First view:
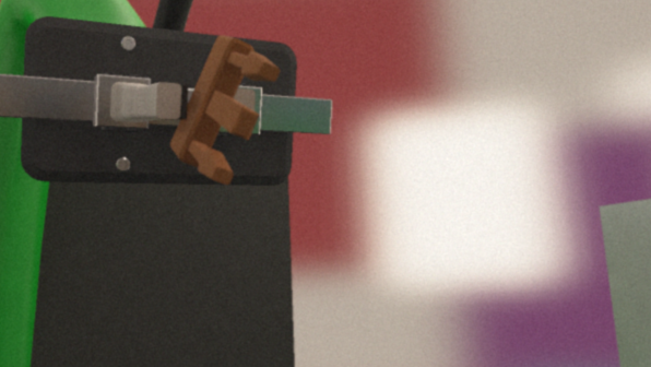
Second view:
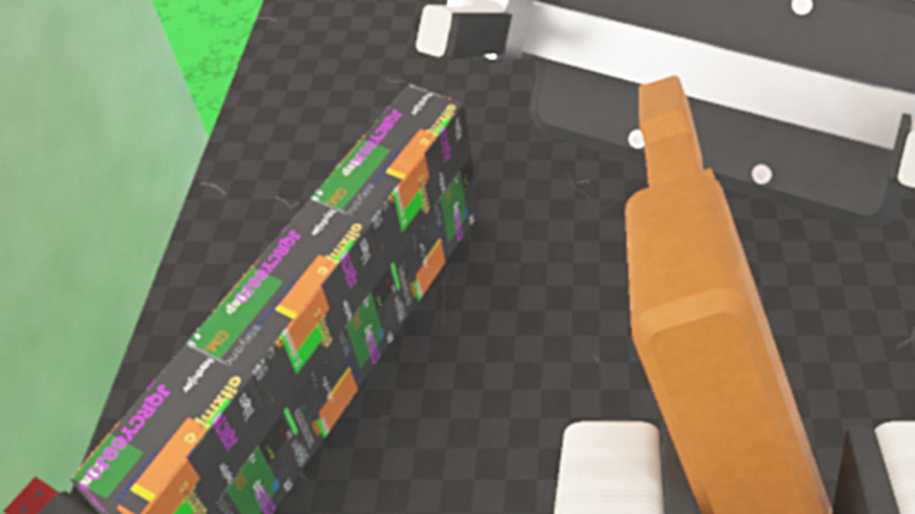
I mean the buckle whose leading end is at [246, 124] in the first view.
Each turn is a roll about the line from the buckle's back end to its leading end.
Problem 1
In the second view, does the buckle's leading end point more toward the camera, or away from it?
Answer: Away

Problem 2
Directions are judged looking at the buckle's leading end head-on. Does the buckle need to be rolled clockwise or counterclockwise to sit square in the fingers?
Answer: Counterclockwise
